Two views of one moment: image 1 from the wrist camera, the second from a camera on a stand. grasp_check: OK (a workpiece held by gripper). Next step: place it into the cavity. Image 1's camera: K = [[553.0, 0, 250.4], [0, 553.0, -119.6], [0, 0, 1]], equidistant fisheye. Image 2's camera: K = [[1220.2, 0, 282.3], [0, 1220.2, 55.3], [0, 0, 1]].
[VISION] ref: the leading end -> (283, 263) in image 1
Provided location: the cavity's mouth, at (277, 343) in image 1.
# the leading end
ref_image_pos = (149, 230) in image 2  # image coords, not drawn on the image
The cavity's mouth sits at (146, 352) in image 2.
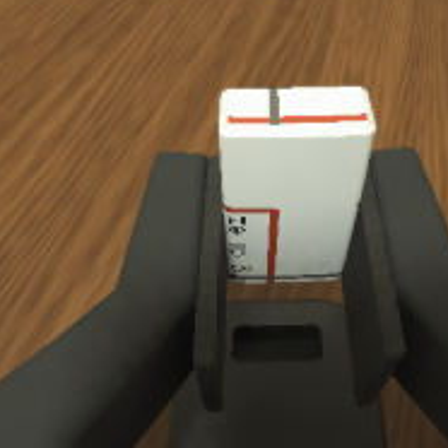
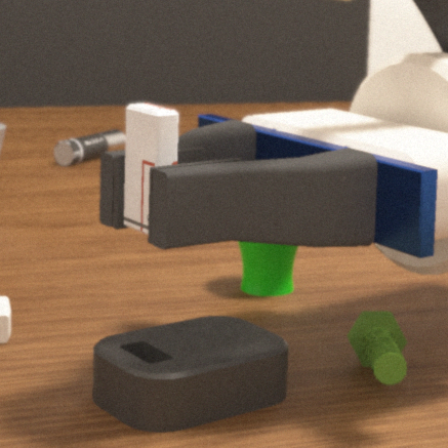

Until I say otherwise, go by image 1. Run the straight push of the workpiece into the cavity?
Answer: Yes. It's lined up and straight, so slide it straight in.
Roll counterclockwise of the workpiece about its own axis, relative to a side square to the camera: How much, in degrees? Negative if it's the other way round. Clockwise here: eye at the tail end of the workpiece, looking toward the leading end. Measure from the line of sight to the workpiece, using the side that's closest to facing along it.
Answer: +6
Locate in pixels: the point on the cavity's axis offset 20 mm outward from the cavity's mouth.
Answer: (281, 302)
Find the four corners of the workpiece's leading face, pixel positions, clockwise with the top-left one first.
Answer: (234, 248), (331, 246), (335, 277), (233, 279)
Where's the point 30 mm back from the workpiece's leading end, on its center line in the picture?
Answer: (295, 130)
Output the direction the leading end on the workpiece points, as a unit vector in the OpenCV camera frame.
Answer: [0.00, 0.93, 0.35]
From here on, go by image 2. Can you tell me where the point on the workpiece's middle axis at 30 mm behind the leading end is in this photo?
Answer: (151, 121)
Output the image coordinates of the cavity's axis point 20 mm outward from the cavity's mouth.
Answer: (147, 281)
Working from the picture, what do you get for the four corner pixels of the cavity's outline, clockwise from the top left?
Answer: (117, 345), (142, 340), (175, 358), (149, 364)
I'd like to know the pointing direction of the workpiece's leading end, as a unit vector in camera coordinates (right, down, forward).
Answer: [-0.03, 0.99, 0.10]
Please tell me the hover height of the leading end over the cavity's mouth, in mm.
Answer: 34.1 mm
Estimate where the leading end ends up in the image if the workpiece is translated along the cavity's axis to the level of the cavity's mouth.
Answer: (146, 352)
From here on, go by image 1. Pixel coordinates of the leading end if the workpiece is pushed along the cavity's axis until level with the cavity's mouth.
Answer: (276, 343)
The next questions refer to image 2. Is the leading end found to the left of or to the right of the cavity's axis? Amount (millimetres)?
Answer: right, 0.1 mm
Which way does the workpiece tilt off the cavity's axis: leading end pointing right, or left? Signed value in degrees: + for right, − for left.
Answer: 0
